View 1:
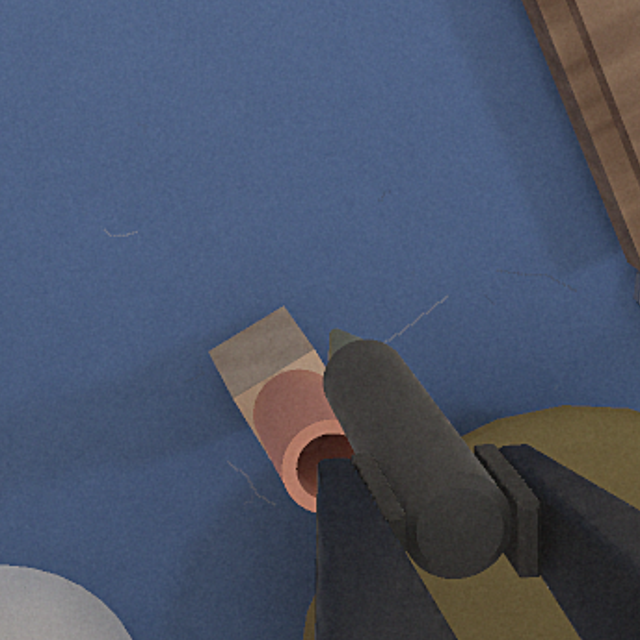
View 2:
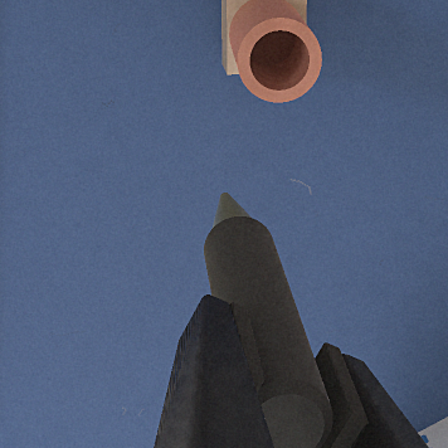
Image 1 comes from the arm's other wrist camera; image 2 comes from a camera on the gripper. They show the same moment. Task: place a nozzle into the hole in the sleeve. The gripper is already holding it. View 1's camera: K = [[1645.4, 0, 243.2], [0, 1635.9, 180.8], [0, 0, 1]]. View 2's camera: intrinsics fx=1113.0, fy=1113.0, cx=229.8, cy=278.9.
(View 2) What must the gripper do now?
Swing the nozzle's back end 2 deg left, pivoting on its leading end. Shift the nozzle 8.5 mm right and 17.8 mm toward the top of the picture. Then push it straight in.

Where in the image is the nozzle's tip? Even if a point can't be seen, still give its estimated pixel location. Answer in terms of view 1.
[336, 334]

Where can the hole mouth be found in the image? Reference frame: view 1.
[330, 466]

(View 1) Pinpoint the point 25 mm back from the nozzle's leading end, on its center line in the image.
[374, 394]

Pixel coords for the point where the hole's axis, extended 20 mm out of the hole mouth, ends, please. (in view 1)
[366, 525]

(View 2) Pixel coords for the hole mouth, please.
[279, 60]

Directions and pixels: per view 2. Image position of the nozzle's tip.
[225, 197]

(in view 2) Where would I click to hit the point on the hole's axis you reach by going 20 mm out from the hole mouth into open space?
[294, 90]

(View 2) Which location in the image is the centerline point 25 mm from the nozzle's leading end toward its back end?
[243, 265]

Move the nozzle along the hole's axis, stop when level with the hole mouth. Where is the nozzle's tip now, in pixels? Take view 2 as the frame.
[222, 178]

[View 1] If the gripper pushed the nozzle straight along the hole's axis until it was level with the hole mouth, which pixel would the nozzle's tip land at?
[320, 315]
